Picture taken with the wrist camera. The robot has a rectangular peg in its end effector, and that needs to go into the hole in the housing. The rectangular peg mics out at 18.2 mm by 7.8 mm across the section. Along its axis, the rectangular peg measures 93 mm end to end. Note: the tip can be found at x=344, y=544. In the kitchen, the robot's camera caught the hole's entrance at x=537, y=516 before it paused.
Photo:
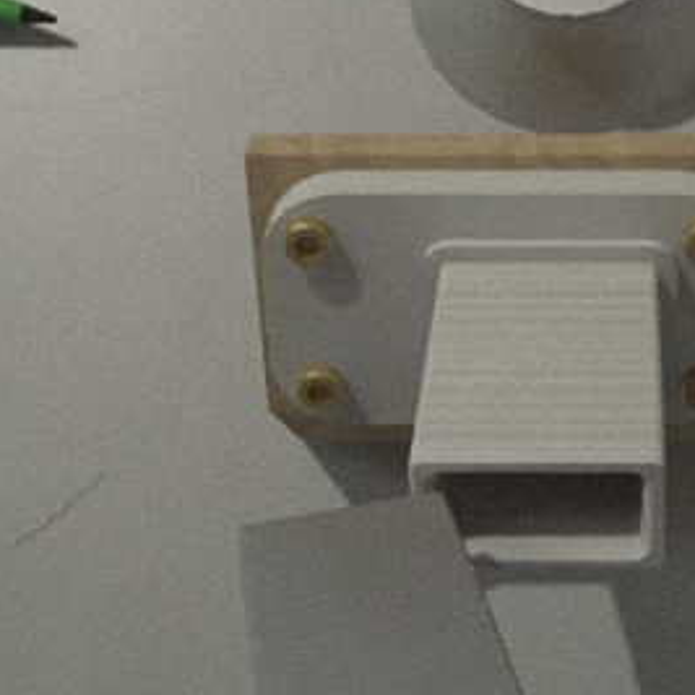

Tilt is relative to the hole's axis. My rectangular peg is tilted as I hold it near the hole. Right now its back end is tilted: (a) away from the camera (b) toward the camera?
b
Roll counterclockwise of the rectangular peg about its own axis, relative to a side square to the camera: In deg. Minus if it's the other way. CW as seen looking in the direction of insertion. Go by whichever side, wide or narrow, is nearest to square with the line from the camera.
-9.9
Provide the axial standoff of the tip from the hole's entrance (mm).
4.4 mm
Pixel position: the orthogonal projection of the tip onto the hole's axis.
x=535, y=551
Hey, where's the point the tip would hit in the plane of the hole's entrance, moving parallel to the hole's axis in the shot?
x=351, y=509
